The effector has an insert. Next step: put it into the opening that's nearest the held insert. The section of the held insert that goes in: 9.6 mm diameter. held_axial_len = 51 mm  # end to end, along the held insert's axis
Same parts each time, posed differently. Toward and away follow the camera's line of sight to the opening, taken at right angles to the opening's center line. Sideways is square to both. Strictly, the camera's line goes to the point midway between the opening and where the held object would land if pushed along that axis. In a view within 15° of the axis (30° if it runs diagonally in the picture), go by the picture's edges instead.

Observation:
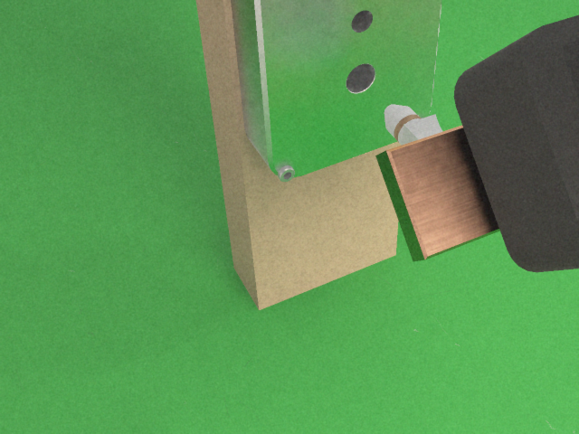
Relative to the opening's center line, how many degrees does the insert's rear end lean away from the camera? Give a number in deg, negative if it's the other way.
0.0
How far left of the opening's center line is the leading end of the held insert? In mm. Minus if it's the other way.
0.3
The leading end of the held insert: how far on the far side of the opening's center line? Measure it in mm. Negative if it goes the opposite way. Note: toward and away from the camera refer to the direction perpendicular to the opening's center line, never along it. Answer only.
-2.4
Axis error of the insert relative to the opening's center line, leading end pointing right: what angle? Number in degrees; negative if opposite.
-0.2
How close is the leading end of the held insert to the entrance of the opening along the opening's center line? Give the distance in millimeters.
21.1 mm

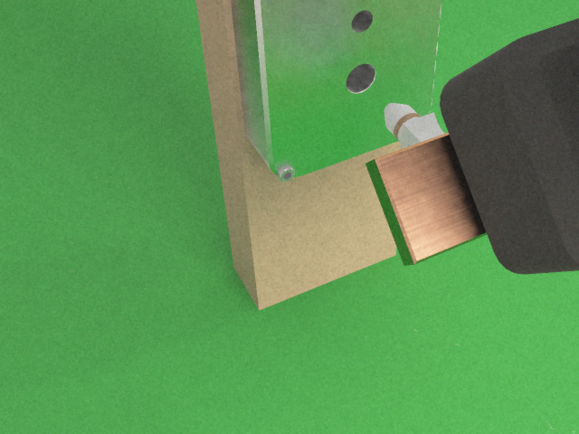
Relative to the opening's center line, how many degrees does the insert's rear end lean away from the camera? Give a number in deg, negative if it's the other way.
0.0
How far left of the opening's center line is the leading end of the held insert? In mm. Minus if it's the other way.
0.0
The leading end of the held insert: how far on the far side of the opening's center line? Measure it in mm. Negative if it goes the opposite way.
0.0
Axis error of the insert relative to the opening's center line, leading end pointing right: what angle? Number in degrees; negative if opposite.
0.0
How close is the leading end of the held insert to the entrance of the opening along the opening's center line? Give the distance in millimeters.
18.5 mm

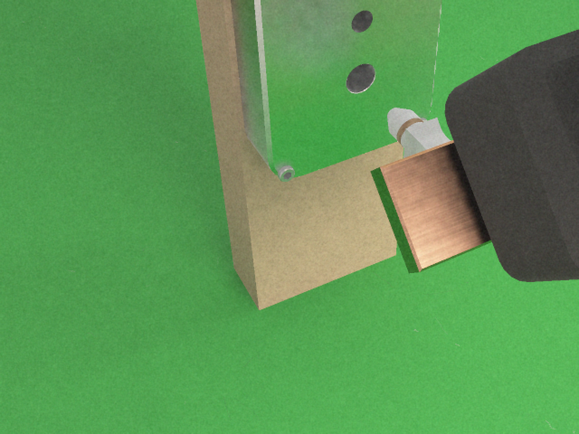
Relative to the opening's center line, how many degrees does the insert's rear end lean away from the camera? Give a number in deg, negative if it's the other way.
0.0
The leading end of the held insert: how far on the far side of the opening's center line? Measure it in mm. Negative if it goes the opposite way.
1.5
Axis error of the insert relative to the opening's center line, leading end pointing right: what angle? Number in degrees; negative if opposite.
0.0
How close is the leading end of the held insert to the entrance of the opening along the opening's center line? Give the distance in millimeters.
19.6 mm

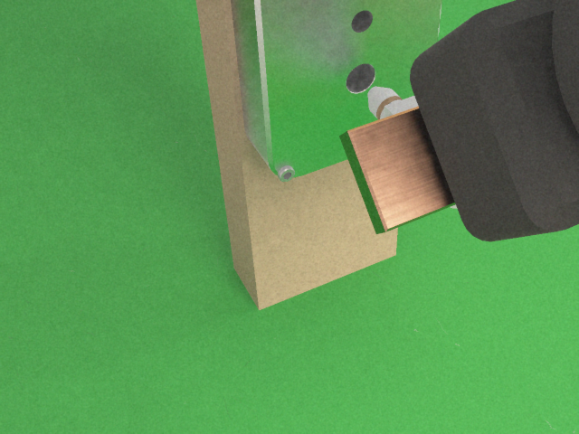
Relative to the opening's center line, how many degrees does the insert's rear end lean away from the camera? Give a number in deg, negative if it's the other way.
0.1
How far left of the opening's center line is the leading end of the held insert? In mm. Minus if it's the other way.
0.1
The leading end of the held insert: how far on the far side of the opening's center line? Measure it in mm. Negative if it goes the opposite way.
-0.4
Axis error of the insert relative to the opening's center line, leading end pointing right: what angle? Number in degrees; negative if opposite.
0.4
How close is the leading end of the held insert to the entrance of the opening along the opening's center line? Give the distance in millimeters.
8.9 mm

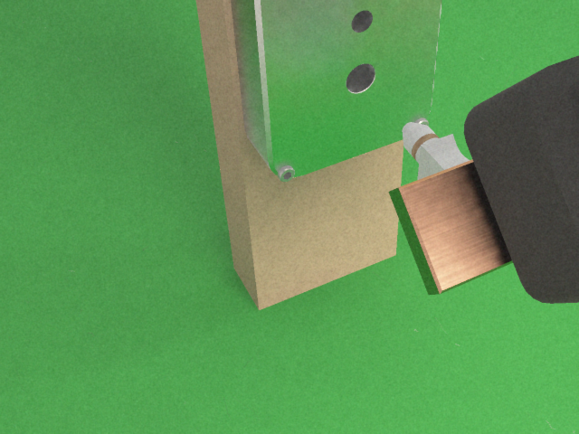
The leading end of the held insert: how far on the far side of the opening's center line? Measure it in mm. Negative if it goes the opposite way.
4.0
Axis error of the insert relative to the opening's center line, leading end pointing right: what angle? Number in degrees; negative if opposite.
1.3
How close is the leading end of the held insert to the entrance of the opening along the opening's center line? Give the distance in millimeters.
25.9 mm

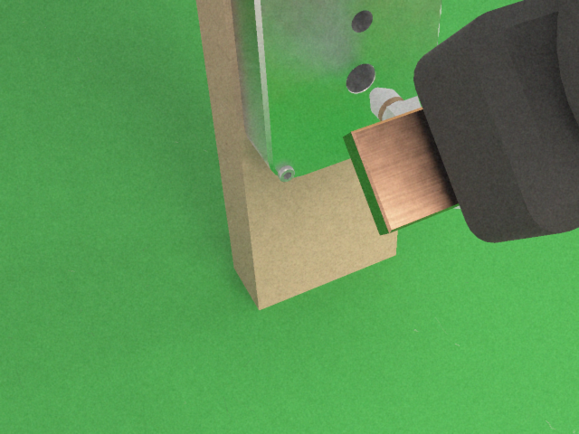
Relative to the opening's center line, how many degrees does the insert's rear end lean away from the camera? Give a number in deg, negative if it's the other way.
0.0
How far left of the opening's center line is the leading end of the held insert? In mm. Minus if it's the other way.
-0.1
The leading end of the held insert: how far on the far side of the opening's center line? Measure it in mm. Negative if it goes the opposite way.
-0.1
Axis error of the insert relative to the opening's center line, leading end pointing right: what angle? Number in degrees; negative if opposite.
0.0
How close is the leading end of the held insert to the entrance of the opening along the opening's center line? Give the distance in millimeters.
9.4 mm

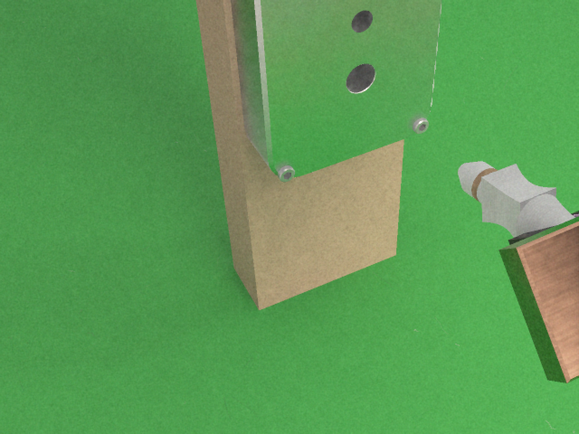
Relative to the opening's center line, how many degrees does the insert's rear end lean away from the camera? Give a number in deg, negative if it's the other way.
-10.9
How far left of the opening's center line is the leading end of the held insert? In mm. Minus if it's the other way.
-2.9
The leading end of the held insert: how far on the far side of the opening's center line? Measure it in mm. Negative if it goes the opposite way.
-2.5
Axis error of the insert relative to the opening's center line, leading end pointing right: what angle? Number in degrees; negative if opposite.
-8.1
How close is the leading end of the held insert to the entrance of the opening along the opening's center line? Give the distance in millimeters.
56.6 mm

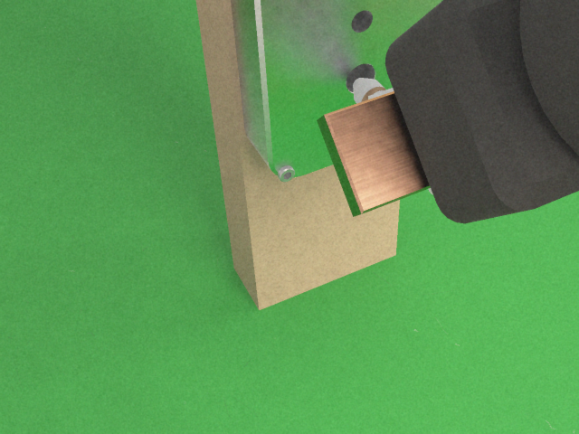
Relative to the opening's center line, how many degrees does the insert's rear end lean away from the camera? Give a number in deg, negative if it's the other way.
0.0
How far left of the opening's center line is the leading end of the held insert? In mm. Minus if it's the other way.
1.6
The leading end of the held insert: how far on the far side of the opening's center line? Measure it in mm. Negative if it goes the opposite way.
-2.0
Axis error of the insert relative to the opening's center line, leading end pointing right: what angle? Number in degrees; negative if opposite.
0.0
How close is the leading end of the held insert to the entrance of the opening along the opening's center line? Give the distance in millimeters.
2.9 mm
